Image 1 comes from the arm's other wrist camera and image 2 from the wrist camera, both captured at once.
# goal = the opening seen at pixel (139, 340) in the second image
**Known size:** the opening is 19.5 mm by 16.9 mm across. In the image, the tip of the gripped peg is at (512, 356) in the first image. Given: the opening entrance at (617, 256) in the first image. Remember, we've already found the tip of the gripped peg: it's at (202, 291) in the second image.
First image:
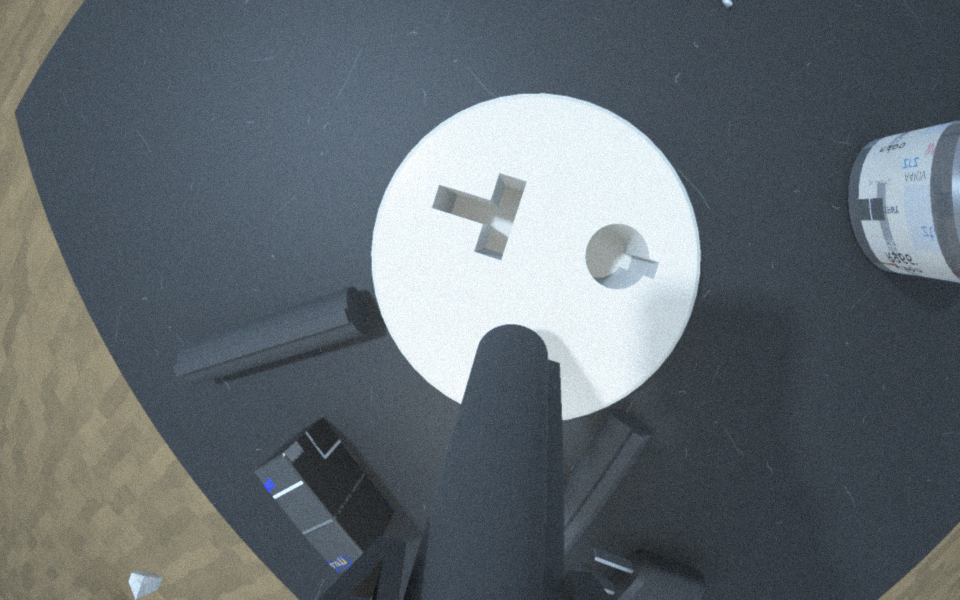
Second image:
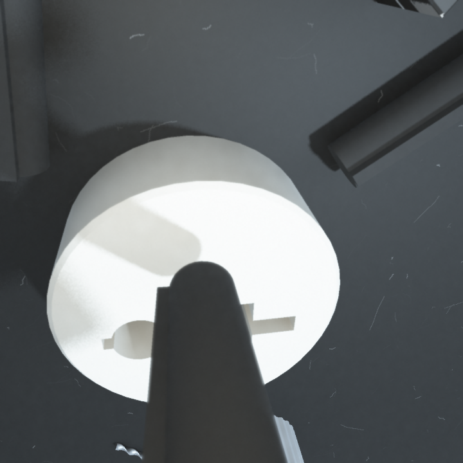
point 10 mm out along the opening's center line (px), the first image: (625, 258)
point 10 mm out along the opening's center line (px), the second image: (139, 366)
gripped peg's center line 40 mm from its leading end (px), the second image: (217, 406)
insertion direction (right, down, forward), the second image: [-0.16, -0.53, 0.83]
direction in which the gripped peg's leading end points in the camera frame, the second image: [-0.12, -0.32, 0.94]
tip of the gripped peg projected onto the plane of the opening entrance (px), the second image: (196, 257)
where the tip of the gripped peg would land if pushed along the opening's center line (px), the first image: (513, 342)
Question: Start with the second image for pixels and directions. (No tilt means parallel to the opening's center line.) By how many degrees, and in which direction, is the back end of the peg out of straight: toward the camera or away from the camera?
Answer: 13.8°, toward the camera
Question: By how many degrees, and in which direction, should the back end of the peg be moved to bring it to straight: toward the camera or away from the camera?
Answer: 13.8°, away from the camera
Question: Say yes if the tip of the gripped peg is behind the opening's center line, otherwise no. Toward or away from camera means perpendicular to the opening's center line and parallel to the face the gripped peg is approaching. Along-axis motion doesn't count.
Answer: no
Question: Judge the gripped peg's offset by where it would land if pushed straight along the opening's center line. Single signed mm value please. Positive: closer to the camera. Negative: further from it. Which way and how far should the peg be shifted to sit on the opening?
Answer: -30
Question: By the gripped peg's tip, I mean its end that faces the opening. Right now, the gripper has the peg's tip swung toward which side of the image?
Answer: Right
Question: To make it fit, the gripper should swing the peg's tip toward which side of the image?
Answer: Left
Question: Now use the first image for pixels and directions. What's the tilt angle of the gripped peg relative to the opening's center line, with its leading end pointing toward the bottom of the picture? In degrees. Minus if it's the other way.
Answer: -13.9
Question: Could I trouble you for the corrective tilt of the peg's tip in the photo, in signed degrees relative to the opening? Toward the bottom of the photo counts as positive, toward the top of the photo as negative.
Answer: +13.9°
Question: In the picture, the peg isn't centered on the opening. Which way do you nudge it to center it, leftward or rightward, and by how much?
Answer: Rightward, 26 mm
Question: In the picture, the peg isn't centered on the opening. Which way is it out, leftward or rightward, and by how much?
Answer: Leftward, 26 mm
